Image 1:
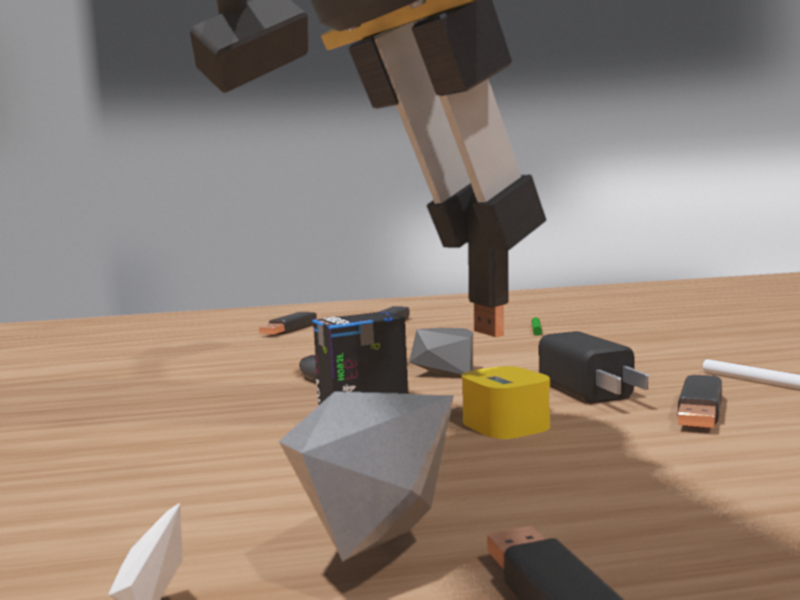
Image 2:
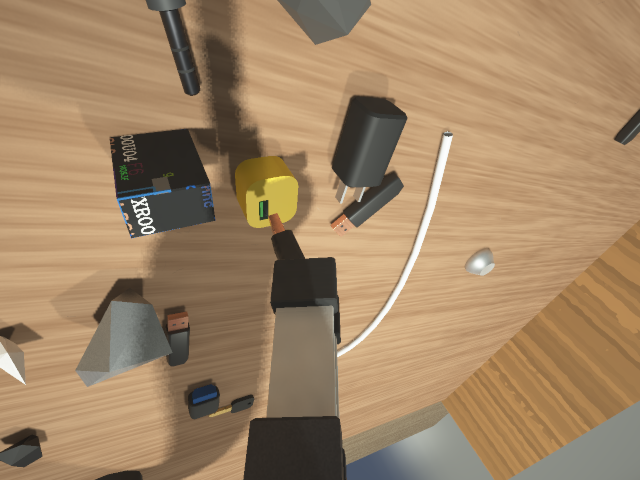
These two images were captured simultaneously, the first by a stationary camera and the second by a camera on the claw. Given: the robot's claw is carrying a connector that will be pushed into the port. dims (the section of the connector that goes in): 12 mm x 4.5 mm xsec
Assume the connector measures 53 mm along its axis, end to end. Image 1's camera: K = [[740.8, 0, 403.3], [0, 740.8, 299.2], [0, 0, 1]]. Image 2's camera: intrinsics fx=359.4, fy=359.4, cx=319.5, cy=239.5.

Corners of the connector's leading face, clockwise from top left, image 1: (473, 331), (481, 329), (504, 335), (495, 338)
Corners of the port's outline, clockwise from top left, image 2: (258, 201), (268, 199), (268, 218), (259, 220)
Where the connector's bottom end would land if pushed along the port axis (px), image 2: (262, 201)
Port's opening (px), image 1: (499, 380)
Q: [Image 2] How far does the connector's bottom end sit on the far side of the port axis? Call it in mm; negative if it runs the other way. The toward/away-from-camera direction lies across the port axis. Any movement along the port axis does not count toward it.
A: -6
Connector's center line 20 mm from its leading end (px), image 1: (488, 281)
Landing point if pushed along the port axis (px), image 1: (489, 377)
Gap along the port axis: 17 mm
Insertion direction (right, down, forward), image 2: [-0.42, -0.66, 0.63]
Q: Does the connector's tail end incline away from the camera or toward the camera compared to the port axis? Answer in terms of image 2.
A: Away
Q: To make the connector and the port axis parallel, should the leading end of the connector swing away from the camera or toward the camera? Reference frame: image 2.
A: Away
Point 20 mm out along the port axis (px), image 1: (498, 327)
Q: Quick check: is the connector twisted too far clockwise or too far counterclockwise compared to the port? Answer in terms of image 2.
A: counterclockwise
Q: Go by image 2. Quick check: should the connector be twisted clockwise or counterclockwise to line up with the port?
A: clockwise
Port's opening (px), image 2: (263, 210)
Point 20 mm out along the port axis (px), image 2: (277, 236)
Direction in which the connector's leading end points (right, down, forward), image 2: [-0.38, -0.72, 0.58]
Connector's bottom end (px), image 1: (488, 333)
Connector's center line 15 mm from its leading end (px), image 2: (285, 246)
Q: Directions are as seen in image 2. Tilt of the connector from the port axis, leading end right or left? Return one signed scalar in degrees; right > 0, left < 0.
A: 3
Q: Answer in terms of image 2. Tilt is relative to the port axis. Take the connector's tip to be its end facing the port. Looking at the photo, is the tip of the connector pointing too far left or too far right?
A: It's pointing too far right.
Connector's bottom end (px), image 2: (274, 222)
